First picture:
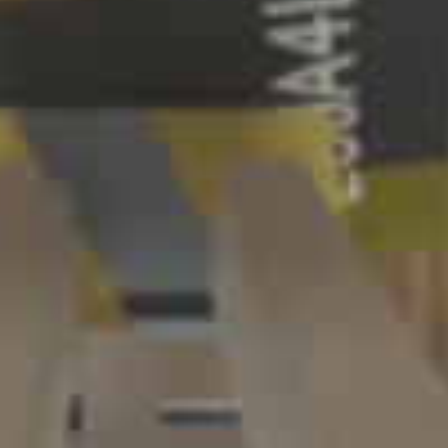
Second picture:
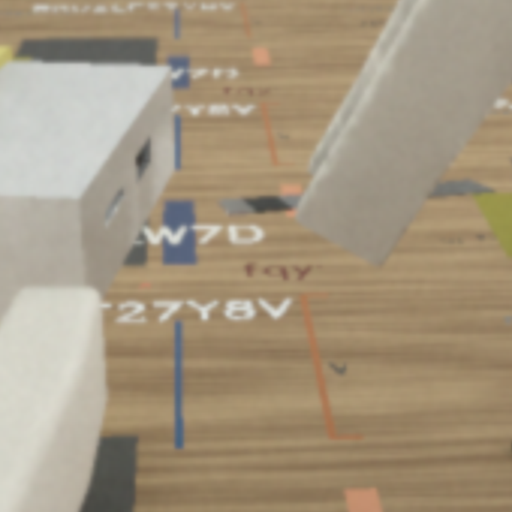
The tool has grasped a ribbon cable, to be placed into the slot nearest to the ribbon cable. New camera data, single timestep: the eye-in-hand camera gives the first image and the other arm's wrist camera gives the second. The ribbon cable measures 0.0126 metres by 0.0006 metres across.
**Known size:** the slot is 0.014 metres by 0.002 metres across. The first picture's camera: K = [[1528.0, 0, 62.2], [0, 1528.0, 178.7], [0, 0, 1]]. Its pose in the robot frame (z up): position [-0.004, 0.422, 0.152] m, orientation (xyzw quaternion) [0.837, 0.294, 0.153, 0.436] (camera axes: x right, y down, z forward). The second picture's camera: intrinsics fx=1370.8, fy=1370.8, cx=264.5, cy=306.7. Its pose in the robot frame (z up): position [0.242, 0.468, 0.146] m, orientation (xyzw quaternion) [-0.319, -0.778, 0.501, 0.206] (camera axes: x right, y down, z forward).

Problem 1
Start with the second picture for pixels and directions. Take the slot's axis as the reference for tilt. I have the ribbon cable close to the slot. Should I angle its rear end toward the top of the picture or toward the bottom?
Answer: Bottom
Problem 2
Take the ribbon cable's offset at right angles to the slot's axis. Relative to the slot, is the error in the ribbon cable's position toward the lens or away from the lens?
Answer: Away from the lens
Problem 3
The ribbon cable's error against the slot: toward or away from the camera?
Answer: Away
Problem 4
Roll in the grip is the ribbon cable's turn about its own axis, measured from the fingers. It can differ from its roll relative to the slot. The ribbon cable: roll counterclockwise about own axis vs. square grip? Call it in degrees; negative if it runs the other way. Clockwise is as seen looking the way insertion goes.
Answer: -11
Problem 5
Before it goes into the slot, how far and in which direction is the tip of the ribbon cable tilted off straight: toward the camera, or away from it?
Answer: 16° toward the camera
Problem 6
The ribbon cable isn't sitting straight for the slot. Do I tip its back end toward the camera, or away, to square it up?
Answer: Toward
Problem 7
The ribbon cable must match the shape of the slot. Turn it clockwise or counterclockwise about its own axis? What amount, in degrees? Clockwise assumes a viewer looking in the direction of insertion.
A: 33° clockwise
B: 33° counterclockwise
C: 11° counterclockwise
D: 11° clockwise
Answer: C
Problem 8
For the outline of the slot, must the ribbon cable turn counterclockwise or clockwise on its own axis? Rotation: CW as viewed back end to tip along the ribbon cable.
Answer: counterclockwise
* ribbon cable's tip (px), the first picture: (194, 334)
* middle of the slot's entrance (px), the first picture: (221, 414)
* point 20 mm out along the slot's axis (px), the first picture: (236, 331)
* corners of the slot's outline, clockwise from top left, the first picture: (162, 406), (279, 406), (280, 421), (162, 421)
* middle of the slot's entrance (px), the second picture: (115, 204)
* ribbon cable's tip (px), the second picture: (222, 207)
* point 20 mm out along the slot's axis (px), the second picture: (239, 209)
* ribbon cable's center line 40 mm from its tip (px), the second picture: (459, 187)
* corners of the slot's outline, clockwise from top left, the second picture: (124, 184), (124, 195), (105, 225), (105, 213)
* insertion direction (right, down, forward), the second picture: [-0.99, -0.05, 0.11]
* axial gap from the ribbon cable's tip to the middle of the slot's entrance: 16.7 mm
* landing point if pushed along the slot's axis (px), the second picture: (121, 203)
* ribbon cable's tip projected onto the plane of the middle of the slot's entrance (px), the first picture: (184, 403)
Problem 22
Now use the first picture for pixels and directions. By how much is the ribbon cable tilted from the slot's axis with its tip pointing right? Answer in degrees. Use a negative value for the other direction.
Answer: 17
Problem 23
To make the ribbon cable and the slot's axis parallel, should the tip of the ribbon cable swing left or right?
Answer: left
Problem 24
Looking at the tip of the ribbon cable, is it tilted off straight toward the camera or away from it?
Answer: Away
